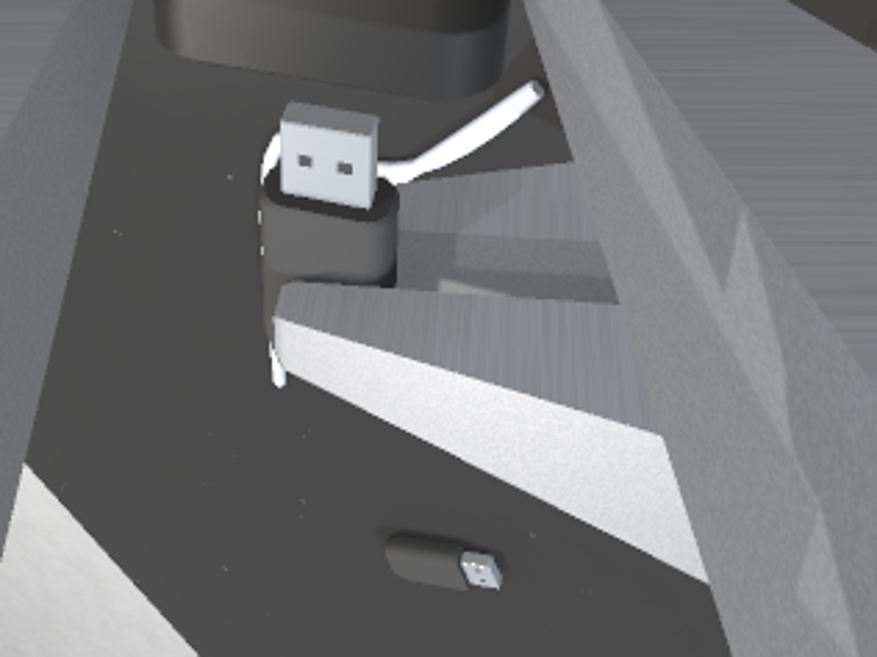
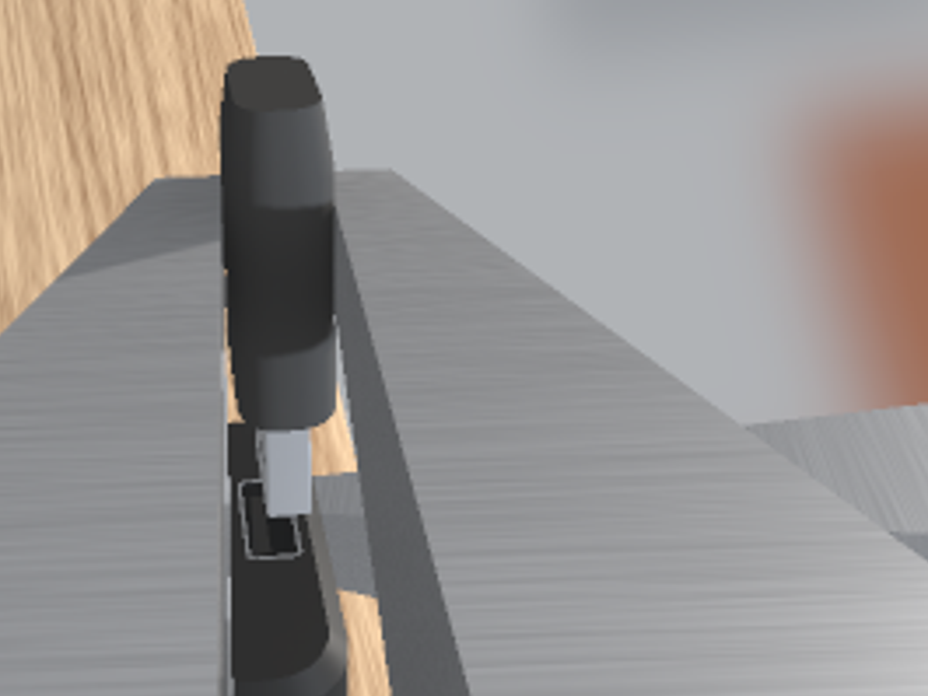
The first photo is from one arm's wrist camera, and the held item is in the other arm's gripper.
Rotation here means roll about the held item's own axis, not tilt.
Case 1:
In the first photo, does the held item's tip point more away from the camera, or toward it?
Toward
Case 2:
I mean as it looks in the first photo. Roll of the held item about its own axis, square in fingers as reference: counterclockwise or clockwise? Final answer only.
Clockwise
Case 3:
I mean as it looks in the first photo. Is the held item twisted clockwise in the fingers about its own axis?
Yes
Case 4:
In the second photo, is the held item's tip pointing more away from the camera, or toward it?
Away
